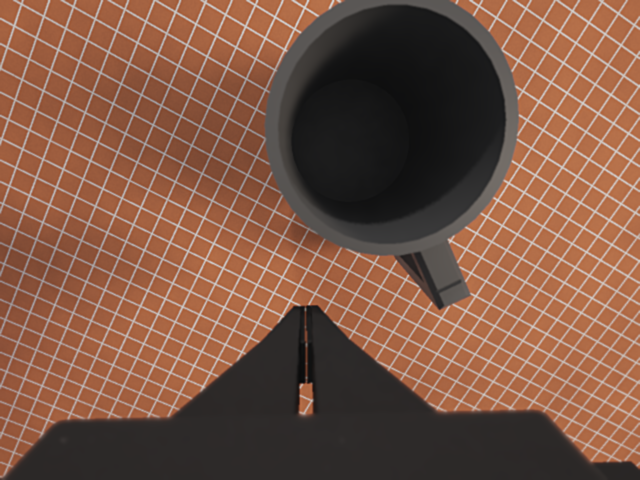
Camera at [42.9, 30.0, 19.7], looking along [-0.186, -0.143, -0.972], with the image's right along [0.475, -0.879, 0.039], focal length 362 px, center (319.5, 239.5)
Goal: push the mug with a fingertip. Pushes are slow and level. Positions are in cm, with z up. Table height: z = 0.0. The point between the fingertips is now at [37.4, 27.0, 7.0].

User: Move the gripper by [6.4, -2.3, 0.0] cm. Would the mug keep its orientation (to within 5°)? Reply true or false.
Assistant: false
